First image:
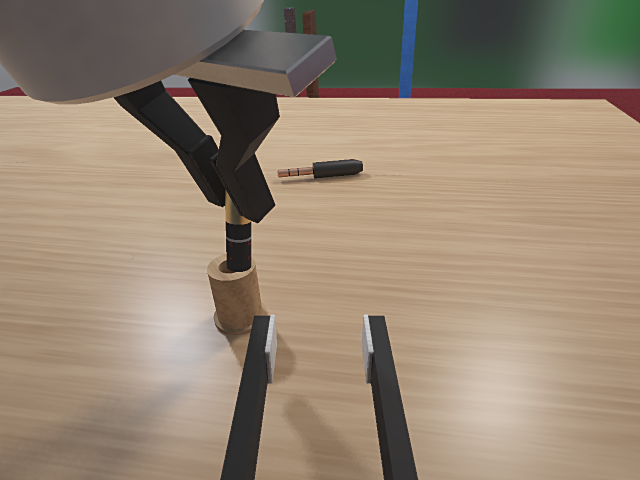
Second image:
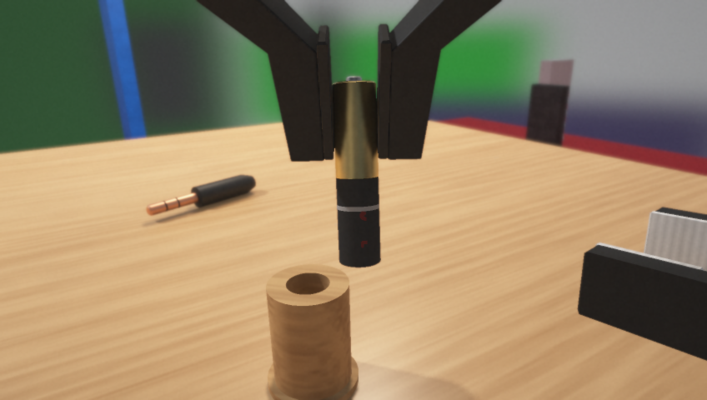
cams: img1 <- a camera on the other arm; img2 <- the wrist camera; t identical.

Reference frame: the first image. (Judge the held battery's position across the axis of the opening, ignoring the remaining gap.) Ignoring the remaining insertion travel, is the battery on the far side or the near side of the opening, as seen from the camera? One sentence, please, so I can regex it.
It is on the near side.
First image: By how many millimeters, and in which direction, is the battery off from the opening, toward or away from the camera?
14.9 mm toward the camera
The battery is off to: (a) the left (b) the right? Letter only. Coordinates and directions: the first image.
b
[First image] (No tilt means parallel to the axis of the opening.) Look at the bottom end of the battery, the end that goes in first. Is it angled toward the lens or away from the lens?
toward
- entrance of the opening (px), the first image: (231, 265)
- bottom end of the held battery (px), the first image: (239, 266)
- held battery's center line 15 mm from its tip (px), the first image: (238, 234)
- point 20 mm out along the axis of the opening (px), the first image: (224, 229)
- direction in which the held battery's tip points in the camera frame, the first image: [-0.07, 0.90, 0.42]
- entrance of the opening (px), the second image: (307, 283)
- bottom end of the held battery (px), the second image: (360, 262)
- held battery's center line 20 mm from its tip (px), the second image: (357, 183)
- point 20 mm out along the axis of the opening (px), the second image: (303, 214)
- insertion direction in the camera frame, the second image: [0.02, 0.94, 0.33]
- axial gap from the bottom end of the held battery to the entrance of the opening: 8.9 mm
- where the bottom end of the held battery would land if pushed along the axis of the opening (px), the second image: (360, 293)
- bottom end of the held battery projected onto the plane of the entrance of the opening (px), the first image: (241, 283)
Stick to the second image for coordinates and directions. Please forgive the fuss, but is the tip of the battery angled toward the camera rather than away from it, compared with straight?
Yes
